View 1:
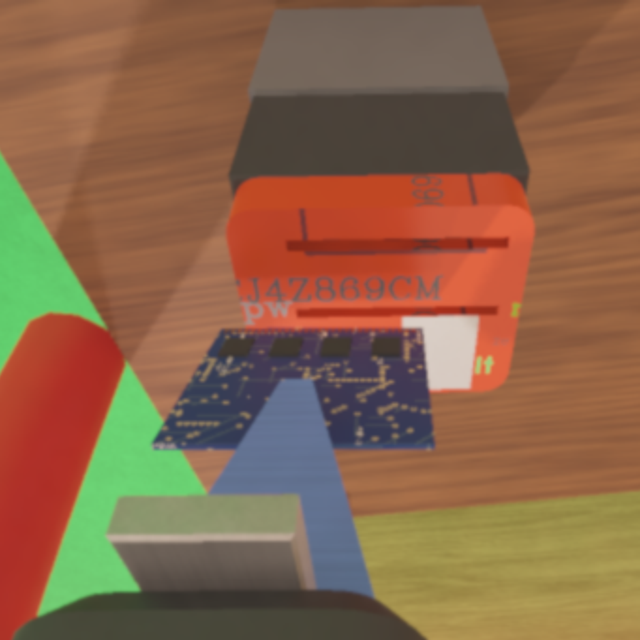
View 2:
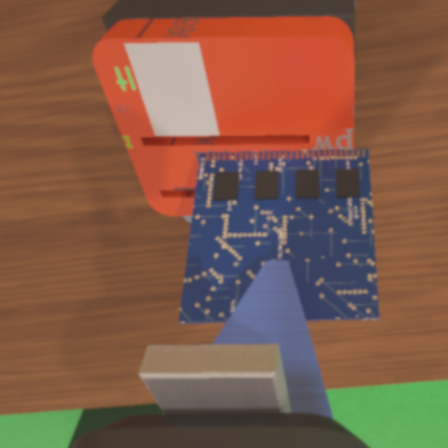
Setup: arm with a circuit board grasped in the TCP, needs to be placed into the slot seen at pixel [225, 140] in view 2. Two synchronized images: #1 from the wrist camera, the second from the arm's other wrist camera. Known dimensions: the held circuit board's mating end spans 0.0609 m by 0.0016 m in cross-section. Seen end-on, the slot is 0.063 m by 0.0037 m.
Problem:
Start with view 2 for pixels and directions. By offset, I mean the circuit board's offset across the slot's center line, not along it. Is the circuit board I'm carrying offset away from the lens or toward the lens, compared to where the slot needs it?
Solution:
It's offset toward the lens.
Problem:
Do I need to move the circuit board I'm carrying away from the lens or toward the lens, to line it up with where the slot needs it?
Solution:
I need to move it away from the lens.
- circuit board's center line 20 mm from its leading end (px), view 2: (283, 196)
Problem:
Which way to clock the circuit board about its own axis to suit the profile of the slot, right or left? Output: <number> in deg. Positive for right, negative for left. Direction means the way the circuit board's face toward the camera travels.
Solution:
0
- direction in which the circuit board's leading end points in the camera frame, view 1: [0.01, -0.54, 0.84]
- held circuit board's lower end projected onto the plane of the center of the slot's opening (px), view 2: (286, 139)
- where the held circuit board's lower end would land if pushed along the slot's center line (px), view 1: (323, 312)
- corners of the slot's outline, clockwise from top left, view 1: (295, 308), (499, 305), (497, 315), (296, 318)
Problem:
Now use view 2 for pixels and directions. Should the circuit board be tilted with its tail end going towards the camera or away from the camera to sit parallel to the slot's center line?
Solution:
towards
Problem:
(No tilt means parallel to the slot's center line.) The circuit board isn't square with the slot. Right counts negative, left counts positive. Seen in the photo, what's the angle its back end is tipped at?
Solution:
-7°
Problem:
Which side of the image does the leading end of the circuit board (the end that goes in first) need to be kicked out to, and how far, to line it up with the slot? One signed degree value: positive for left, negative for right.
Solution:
-7°
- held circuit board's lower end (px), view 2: (284, 151)
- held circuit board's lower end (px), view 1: (322, 330)
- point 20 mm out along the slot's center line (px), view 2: (216, 170)
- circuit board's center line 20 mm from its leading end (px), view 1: (315, 357)
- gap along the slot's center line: 8.4 mm
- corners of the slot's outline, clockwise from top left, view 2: (140, 136), (309, 134), (309, 144), (143, 146)
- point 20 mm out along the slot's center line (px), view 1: (398, 354)
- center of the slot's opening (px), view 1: (397, 311)
